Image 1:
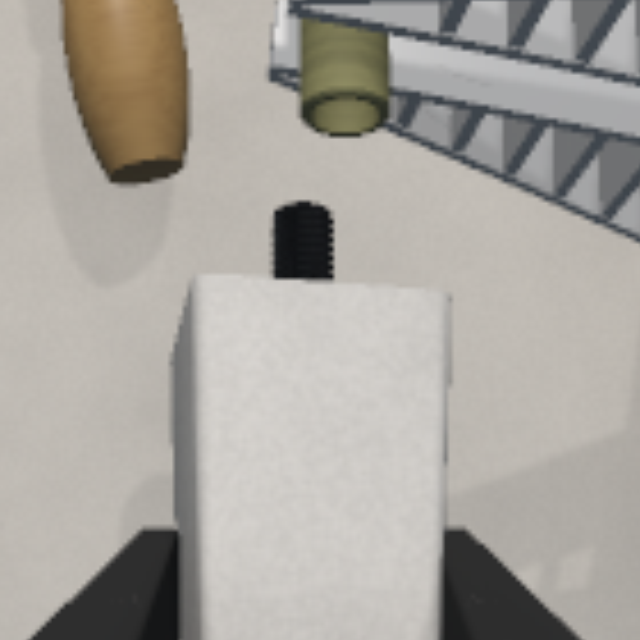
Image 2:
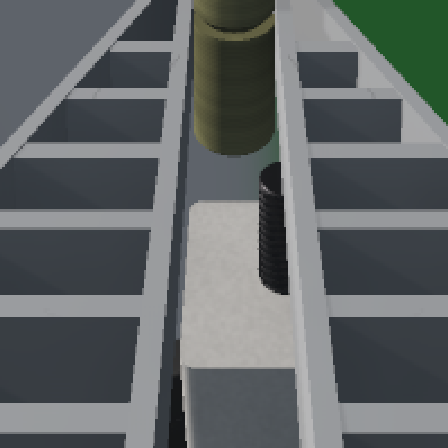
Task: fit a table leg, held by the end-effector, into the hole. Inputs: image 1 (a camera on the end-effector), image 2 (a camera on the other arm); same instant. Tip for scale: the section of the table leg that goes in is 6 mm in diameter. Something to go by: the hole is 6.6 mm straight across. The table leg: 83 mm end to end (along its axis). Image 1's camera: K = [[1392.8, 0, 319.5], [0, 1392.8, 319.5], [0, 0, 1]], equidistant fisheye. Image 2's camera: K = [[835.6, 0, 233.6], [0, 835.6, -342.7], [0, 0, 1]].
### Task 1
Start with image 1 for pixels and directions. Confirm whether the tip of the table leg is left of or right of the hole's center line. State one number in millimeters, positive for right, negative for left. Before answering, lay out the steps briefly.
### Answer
Tip at (302, 214), hole at (345, 116)
Gap along the axis ≈ 8.1 mm
Pushed straight in, it lands at (302, 142)
Its miss has a component of 42.7 px left
Scale that way ≈ 10.2 px/mm
Offset = 42.7 / 10.2 = 4.2 mm
So: -4.2
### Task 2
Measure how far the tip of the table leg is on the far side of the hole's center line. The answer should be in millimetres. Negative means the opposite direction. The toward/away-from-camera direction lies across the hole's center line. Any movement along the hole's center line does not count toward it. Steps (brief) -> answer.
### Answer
Image 1: tip at (302, 214), hole at (345, 116)
Image 2: tip at (284, 177), hole at (234, 130)
Let g be the gap along the axis, d the offset away from image 1's camera, and s the offset to the right in image 1
s ≈ -4.2 mm
In image 1 it looks 9.5 mm out along the axis: 0.86 g + 0.52 d + 0.01 s = 9.5
In image 2 it looks 5.8 mm across the axis (right is positive): 0.98 d - 0.2 s = 5.8
Solving: g = 8.0 mm, d = 5.1 mm
So: 5.1
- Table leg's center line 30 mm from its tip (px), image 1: (303, 515)
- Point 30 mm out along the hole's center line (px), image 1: (349, 411)
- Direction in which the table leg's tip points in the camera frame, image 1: [-0.01, -0.92, 0.39]
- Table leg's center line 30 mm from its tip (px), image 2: (282, 410)
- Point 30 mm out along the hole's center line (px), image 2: (234, 374)
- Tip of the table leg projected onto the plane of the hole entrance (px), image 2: (284, 112)
